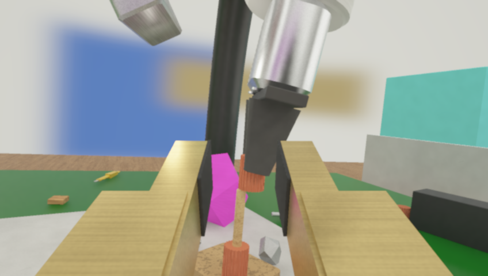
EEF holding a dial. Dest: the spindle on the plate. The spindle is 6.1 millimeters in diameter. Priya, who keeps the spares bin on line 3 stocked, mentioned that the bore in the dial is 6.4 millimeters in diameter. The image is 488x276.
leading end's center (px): (250, 188)
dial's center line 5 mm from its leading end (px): (251, 181)
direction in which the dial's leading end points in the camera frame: [-0.08, 0.99, 0.07]
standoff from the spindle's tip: 0.2 mm
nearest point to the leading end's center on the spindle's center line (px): (241, 188)
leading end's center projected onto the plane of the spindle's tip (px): (250, 189)
